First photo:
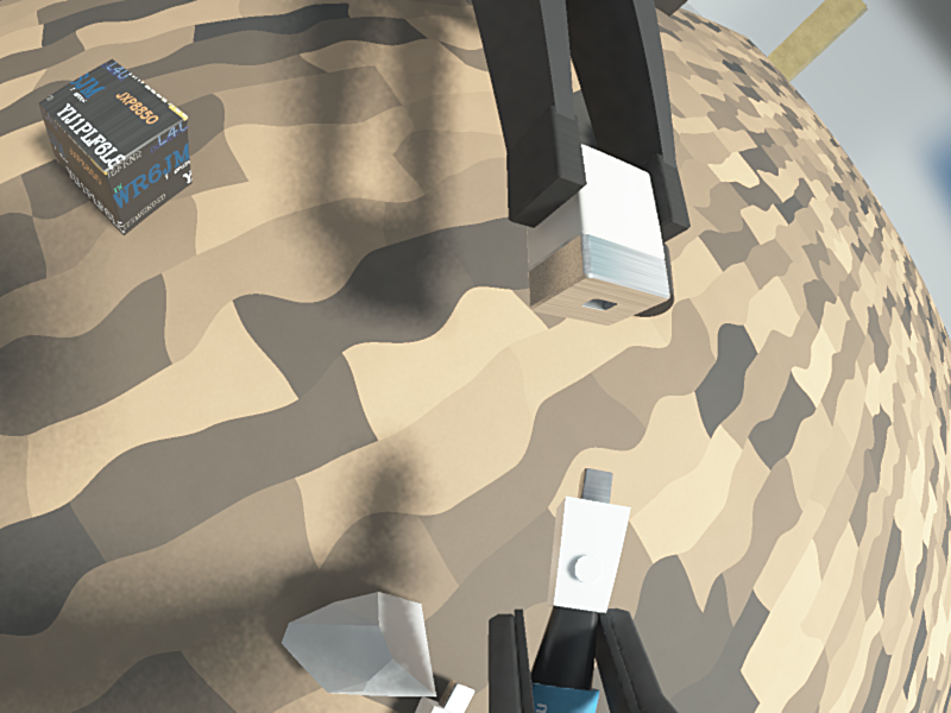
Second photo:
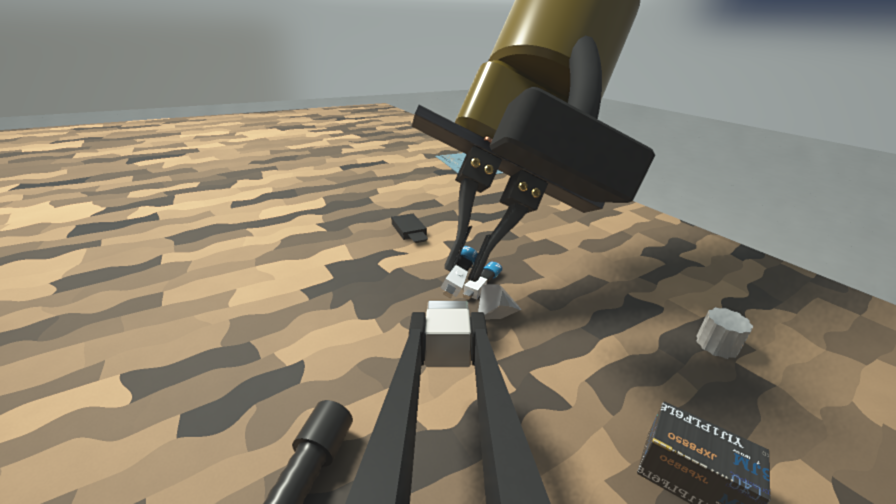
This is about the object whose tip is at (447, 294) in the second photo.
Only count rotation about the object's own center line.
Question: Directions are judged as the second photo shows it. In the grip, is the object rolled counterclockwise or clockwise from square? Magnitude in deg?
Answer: counterclockwise, 1.7°
